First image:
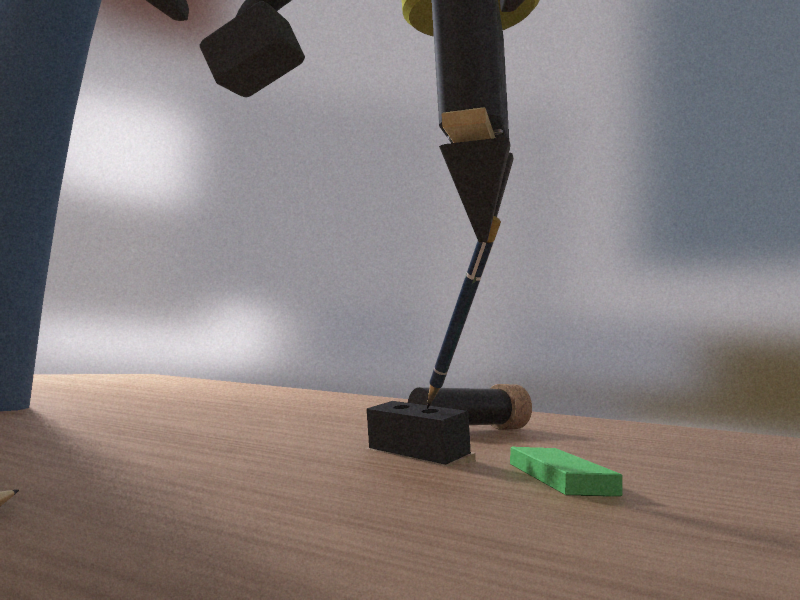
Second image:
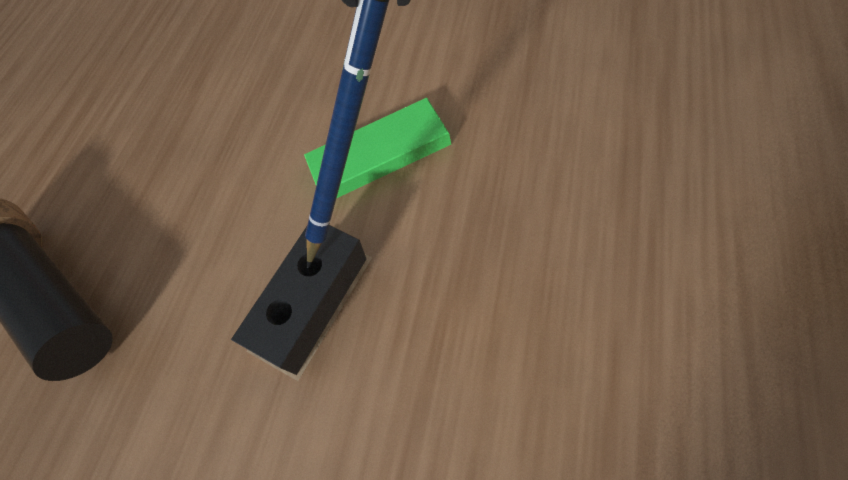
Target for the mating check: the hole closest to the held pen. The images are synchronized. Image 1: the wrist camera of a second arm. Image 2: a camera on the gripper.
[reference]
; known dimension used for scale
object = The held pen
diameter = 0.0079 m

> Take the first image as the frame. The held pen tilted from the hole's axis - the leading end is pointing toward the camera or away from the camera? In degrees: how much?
Away, 26 degrees

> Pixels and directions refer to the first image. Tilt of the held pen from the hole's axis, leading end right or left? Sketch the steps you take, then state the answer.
Leading end at (427, 408)
50 mm back along its center line: (451, 337)
If it were straight, that would be at (421, 323)
The difference has a component of 28.3 px right
At about 1.78 px/mm, that's 28.3 / 1.78 = 15.9 mm
Its back end leans asin(15.9 / 50) = 19° that way, so its leading end points left
=> Left
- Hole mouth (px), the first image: (430, 411)
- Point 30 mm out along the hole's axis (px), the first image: (427, 359)
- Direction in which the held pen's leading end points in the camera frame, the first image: [-0.25, 0.85, 0.46]
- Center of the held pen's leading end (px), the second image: (307, 267)
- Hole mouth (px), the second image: (309, 264)
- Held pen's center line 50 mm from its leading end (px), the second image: (331, 171)
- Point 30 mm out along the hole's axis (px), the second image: (289, 237)
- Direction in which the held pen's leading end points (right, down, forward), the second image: [-0.32, 0.69, 0.65]
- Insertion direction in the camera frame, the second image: [0.01, 0.37, 0.93]
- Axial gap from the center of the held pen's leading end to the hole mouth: 1.5 mm
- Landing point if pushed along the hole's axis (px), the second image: (308, 268)
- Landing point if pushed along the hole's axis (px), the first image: (427, 411)
